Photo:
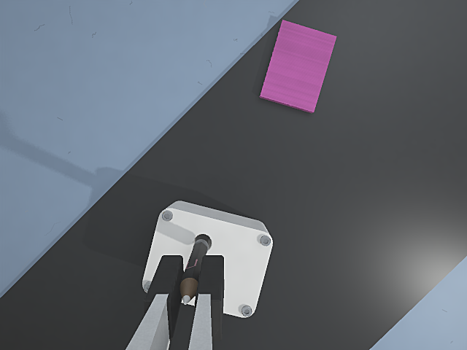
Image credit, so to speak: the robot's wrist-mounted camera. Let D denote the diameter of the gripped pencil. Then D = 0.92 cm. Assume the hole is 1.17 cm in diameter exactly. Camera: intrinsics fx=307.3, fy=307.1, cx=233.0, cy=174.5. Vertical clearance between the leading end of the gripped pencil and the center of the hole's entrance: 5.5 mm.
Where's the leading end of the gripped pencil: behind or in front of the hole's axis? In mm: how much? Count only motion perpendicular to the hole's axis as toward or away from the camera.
0.6 mm behind
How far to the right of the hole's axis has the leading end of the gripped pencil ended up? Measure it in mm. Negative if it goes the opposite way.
-0.2
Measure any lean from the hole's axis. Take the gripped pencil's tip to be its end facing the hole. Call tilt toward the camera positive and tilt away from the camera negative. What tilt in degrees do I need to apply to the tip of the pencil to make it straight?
+3°
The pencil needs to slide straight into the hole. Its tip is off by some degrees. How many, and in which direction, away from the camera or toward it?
3 degrees, away from the camera.
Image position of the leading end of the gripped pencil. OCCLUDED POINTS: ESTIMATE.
[201, 246]
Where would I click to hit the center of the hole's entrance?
[202, 243]
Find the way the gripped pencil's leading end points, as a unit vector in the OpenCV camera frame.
[-0.04, 0.00, 1.00]
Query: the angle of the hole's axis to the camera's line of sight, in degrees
16
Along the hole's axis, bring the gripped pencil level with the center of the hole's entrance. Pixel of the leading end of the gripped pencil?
[201, 243]
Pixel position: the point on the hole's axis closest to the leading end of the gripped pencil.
[201, 245]
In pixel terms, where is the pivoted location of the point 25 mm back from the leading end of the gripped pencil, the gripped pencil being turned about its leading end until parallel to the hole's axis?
[197, 258]
